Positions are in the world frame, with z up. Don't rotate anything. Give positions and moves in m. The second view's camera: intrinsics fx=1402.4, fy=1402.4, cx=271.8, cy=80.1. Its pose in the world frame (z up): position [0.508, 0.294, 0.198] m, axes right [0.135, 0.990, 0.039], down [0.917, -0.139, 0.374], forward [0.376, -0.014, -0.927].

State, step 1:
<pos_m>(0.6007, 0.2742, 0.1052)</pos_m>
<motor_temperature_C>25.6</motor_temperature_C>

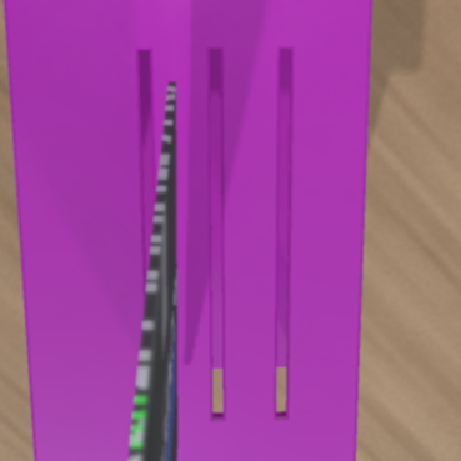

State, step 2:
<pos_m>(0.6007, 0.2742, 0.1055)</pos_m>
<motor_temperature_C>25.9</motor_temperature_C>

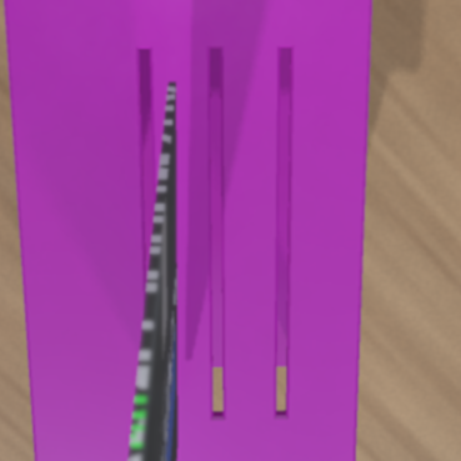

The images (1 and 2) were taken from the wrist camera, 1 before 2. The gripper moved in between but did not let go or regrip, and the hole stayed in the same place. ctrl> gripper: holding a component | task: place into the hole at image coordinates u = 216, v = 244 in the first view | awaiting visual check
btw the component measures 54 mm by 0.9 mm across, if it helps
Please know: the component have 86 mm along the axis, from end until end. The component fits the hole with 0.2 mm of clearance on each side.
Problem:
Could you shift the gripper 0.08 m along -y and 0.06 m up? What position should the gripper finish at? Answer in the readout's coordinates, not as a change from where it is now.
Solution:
(0.6007, 0.1942, 0.1655)
